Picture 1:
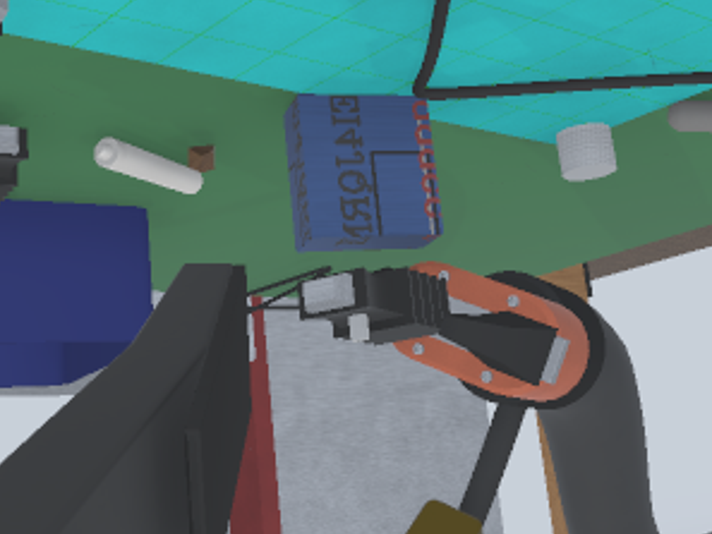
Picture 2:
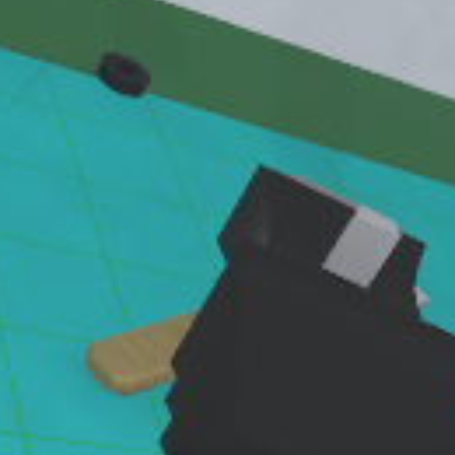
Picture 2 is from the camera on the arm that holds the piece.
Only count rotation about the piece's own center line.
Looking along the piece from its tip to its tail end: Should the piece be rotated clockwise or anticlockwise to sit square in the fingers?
Clockwise
